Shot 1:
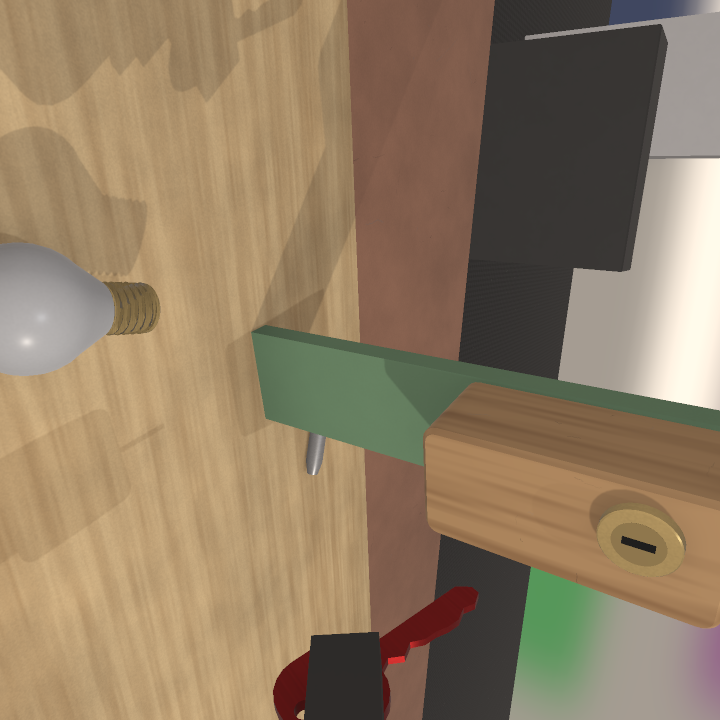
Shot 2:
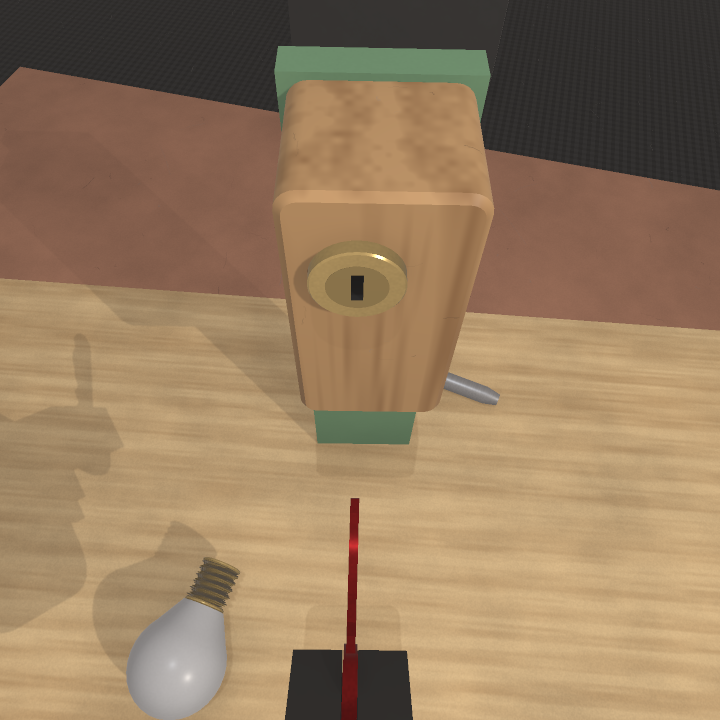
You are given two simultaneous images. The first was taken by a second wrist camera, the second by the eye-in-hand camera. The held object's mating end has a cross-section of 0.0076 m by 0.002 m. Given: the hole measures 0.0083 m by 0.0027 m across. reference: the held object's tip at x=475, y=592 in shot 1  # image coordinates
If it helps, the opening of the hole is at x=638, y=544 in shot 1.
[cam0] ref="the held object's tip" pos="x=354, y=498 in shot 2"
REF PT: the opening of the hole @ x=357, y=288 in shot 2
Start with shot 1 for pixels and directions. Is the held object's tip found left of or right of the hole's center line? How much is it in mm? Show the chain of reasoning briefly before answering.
Tip at x=475, y=592, hole at x=638, y=544
Gap along the axis ≈ 34.9 mm
Pushed straight in, it lands at x=522, y=509
Its miss has a component of 120.4 px left
Scale that way ≈ 4.01 px/mm
Offset = 120.4 / 4.01 = 30.0 mm
=> 30.0 mm left
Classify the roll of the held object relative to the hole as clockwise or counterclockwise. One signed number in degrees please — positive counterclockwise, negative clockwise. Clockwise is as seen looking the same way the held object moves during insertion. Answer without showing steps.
0
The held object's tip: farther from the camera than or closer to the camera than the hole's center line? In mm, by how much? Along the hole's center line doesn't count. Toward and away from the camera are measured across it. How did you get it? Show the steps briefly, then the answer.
Shot 1: tip at x=475, y=592, hole at x=638, y=544
Shot 2: tip at x=354, y=498, hole at x=357, y=288
Let g be the gap along the axis, d the offset away from shot 1's camera, and s the offset to the right in shot 1
s ≈ -30.0 mm
In shot 1 it looks 24.6 mm out along the axis: 0.65 g + 0.75 d + 0.1 s = 24.6
In shot 2 it looks 0.1 mm across the axis (right is positive): 0.98 d + 0.21 s = 0.1
Solving: g = 34.9 mm, d = 6.5 mm
=> 6.5 mm farther
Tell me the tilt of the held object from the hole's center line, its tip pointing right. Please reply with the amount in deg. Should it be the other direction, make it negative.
20
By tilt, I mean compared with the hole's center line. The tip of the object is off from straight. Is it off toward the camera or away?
toward
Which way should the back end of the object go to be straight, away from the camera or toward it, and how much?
Toward the camera, 4 degrees.
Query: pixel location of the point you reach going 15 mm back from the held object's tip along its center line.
x=429, y=625
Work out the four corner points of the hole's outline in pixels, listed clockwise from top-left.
x=621, y=535, x=656, y=546, x=655, y=554, x=620, y=543
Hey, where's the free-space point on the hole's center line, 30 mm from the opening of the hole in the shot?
x=613, y=629
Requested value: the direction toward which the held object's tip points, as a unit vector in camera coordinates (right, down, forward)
[0.81, -0.29, 0.52]
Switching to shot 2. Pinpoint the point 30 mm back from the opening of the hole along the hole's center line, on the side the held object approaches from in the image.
x=355, y=417
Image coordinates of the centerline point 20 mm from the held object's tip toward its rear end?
x=352, y=593
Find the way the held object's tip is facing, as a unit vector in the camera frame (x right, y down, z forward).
[0.03, -0.98, 0.19]
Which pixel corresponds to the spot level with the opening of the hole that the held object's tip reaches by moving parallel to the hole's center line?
x=356, y=364
